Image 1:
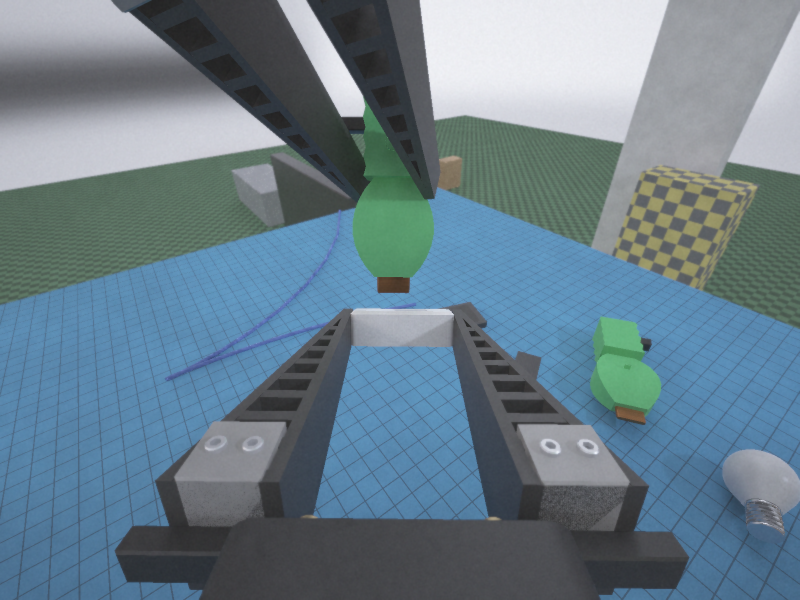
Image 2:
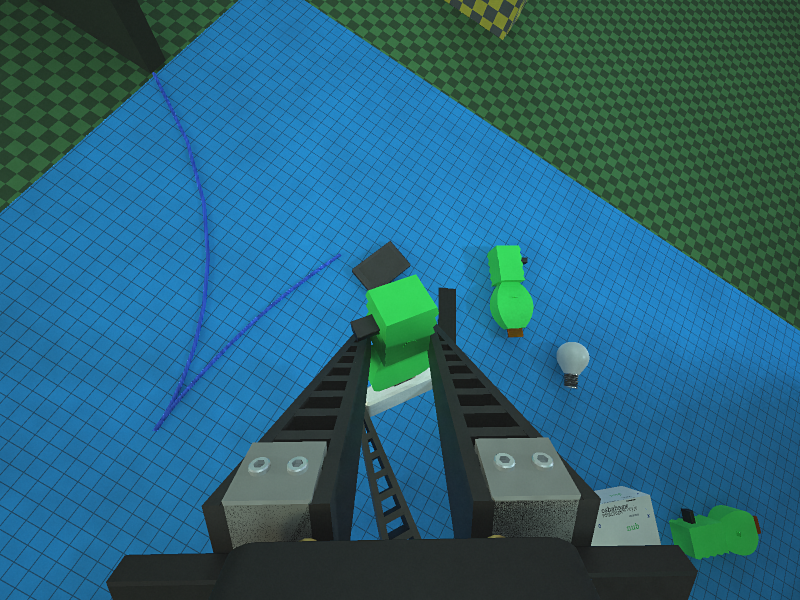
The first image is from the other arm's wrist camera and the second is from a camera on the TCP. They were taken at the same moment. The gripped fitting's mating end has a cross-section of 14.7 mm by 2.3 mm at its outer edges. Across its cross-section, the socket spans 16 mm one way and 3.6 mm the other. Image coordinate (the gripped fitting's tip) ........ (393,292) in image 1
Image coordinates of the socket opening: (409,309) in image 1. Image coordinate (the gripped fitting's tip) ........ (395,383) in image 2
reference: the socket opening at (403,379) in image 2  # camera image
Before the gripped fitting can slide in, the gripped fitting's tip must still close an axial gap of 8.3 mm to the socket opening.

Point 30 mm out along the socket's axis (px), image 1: (410,244)
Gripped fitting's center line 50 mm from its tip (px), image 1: (393,176)
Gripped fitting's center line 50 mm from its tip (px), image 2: (398,339)
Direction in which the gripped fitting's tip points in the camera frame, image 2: [-0.04, 0.59, 0.81]
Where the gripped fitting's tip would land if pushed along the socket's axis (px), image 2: (395,390)
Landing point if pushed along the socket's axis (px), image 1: (393,310)
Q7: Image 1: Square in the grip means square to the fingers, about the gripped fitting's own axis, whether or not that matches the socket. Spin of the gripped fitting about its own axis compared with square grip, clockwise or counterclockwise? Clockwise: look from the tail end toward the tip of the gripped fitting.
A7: Counterclockwise
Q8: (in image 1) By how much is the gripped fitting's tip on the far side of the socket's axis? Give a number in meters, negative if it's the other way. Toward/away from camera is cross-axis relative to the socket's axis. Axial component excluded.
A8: -0.0042
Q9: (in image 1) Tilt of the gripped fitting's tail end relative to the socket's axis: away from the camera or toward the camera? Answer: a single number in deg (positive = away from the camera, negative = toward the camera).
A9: -7
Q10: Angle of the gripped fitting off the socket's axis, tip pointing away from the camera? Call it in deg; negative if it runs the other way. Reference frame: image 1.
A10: 7
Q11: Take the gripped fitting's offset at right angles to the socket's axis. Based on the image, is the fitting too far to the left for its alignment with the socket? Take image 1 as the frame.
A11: Yes
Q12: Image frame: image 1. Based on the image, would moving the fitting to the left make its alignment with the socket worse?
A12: Yes
